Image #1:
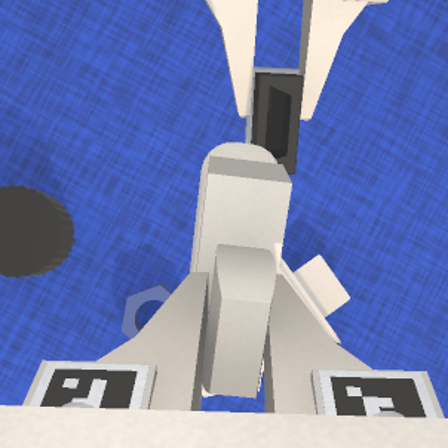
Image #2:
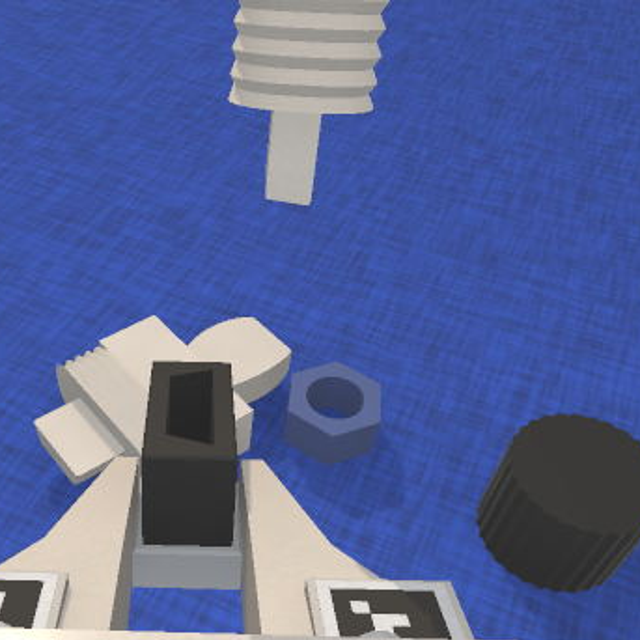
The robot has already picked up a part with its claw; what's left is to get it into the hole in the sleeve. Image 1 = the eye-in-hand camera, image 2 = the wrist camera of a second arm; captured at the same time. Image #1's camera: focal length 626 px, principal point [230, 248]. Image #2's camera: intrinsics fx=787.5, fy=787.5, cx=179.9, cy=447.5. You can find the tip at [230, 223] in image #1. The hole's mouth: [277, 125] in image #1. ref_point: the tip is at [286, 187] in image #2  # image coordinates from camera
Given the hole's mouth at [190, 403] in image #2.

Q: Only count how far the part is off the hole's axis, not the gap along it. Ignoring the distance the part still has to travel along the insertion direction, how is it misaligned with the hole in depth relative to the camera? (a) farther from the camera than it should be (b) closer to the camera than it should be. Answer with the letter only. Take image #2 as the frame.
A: a

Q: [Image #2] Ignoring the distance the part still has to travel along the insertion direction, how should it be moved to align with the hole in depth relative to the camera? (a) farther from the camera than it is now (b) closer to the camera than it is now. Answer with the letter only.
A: b

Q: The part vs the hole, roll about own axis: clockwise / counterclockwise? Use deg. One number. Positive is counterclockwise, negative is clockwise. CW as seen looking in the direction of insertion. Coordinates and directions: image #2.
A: -4.2

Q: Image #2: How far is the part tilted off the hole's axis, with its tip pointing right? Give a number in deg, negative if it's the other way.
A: -1.4

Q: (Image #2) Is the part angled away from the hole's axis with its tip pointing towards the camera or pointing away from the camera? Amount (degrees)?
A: 1.1 deg towards
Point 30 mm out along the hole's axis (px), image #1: [291, 138]
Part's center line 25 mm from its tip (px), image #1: [232, 251]
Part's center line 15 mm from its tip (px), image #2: [296, 88]
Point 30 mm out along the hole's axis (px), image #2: [195, 214]
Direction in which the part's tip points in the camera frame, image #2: [-0.04, 0.85, 0.52]
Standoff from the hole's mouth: 27.7 mm
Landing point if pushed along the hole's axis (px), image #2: [273, 339]
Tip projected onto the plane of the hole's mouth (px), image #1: [226, 200]
